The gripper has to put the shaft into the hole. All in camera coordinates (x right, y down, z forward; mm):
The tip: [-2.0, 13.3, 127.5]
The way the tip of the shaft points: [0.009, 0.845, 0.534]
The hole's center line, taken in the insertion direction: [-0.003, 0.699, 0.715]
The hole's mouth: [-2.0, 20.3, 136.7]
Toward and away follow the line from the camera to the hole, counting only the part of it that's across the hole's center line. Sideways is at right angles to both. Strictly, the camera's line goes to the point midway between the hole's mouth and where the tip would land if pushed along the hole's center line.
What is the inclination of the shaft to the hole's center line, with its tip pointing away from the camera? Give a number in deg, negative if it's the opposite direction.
-13

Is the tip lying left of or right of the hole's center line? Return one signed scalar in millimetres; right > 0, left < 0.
-0.1

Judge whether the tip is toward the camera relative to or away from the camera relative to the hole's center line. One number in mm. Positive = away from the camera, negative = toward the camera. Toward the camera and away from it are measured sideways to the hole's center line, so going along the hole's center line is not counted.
-1.5
